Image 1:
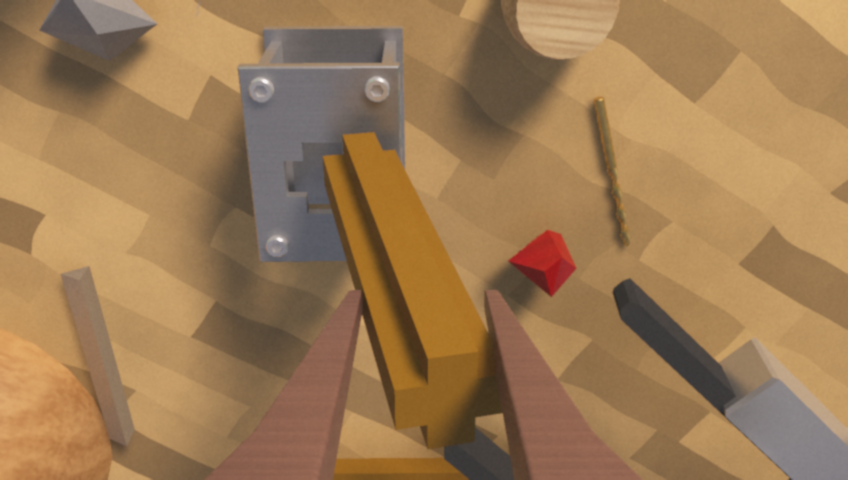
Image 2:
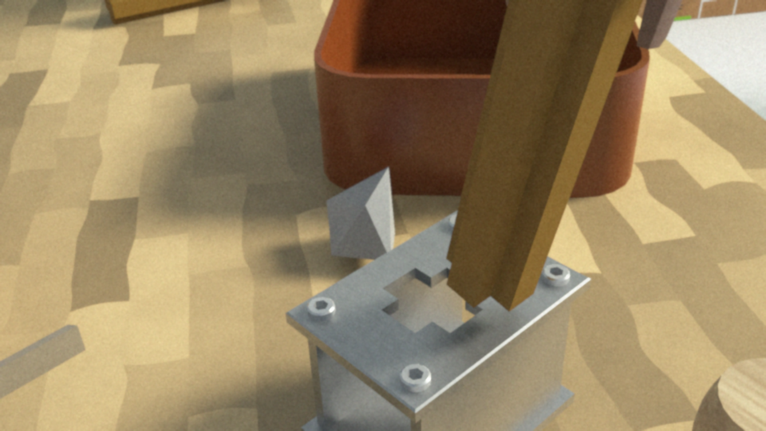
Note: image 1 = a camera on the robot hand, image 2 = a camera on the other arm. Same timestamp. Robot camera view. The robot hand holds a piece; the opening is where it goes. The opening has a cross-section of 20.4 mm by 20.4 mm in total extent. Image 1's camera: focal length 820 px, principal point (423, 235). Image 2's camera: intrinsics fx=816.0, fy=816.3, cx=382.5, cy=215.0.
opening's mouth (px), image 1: (324, 178)
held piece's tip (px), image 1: (359, 167)
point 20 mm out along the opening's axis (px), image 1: (315, 213)
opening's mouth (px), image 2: (431, 298)
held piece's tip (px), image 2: (489, 276)
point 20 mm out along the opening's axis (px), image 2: (431, 223)
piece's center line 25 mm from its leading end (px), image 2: (516, 188)
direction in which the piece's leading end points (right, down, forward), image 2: [-0.11, 0.71, 0.70]
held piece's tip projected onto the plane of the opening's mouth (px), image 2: (487, 305)
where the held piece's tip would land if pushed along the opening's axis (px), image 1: (361, 154)

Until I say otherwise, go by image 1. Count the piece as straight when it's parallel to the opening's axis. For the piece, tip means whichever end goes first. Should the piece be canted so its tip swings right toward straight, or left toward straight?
Right

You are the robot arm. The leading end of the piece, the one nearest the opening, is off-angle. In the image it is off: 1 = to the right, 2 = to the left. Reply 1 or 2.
2

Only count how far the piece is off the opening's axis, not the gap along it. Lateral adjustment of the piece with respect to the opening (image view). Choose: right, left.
Left

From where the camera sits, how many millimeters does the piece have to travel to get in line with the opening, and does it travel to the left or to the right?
8.1 mm, to the left

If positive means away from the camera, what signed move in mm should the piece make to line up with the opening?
+9.0 mm

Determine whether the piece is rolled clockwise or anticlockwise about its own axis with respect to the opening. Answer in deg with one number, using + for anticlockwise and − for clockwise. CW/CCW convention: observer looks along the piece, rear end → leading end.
0
